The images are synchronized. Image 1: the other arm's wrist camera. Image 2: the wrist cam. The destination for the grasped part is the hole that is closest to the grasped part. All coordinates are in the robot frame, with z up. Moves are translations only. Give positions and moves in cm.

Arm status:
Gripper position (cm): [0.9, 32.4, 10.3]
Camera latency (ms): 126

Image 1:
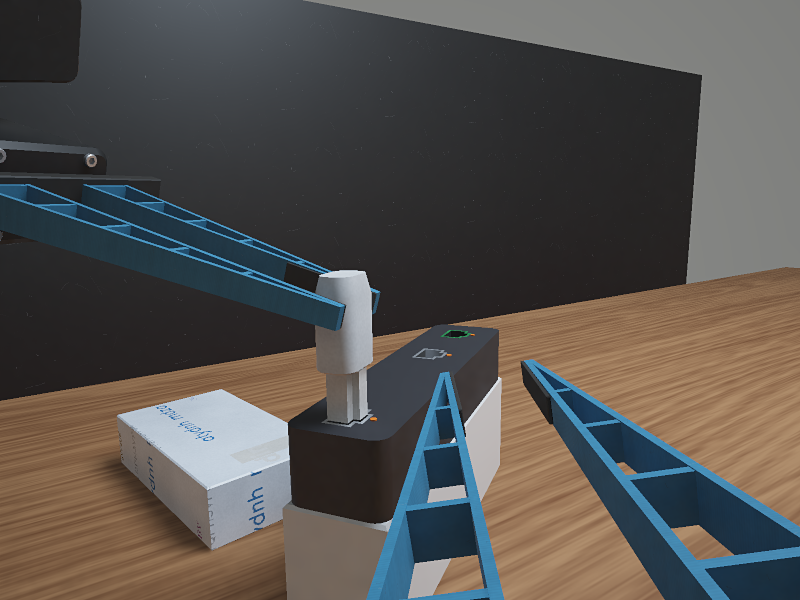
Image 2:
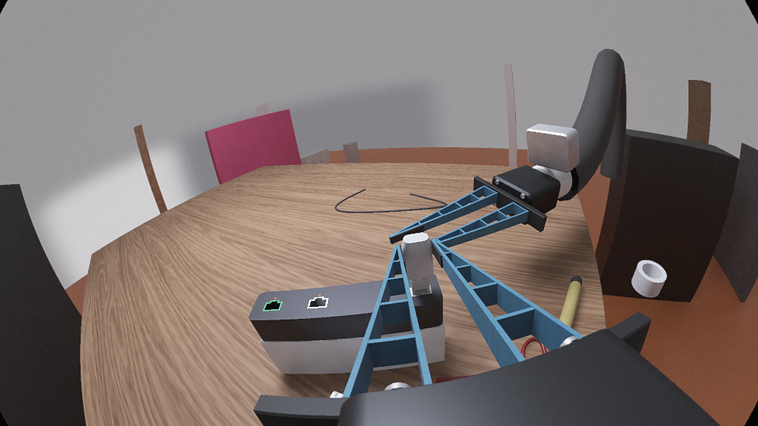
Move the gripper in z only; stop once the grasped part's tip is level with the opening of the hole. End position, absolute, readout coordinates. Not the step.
[0.9, 32.4, 10.3]
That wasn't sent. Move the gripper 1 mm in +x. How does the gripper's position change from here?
[0.1, 0.0, 0.0]
